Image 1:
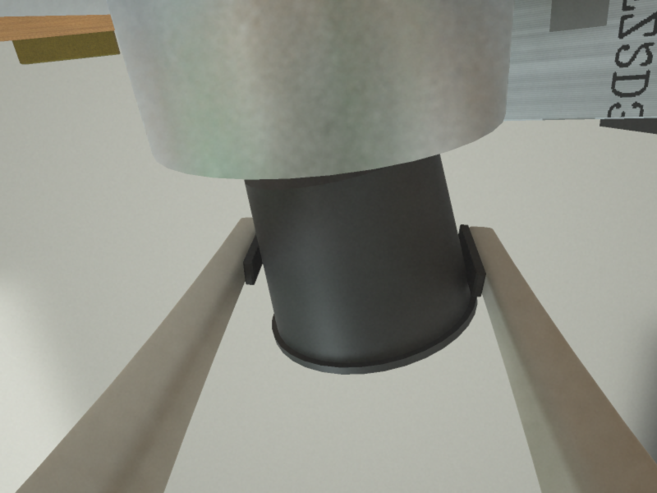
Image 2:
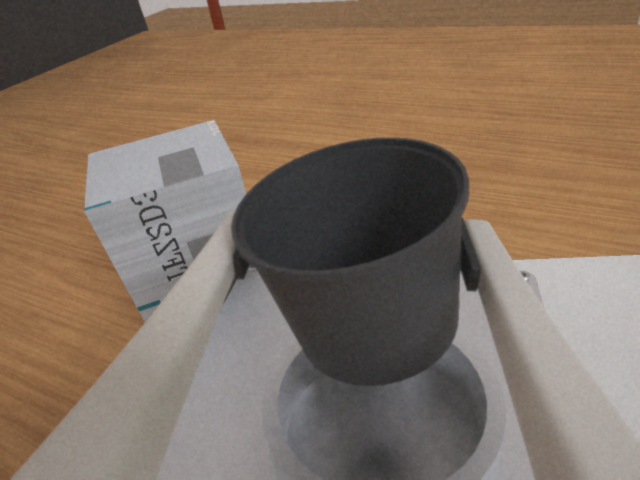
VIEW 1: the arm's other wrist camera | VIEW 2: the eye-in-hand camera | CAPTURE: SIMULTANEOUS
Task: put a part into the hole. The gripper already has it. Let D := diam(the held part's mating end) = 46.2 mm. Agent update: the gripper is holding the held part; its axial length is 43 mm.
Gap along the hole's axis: 11.9 mm
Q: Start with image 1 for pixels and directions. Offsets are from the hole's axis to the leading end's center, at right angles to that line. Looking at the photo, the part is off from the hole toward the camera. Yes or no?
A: No
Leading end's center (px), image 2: (376, 317)
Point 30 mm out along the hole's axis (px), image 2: (373, 310)
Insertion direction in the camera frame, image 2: [0.12, 0.83, 0.55]
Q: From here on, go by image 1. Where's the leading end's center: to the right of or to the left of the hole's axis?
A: Right
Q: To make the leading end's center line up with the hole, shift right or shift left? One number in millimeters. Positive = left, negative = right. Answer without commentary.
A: 1.8
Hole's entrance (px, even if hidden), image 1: (325, 120)
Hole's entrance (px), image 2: (378, 391)
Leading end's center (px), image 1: (337, 154)
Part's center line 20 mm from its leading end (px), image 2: (362, 265)
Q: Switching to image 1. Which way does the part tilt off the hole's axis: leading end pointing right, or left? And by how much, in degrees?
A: Left, 7°
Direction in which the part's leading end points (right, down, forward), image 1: [-0.23, -0.89, -0.40]
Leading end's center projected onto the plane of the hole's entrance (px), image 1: (332, 103)
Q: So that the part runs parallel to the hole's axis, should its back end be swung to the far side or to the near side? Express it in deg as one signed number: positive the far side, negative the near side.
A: 4
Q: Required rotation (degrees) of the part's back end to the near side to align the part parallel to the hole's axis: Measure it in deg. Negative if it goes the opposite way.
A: -4
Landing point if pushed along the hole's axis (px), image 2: (378, 346)
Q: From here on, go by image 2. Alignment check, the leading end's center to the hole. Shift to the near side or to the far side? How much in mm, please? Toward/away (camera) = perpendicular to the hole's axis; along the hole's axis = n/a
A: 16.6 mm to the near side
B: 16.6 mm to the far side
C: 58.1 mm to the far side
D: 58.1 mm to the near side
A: A
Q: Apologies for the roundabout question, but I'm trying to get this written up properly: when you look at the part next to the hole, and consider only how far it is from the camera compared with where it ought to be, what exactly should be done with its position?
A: Move it closer to the camera
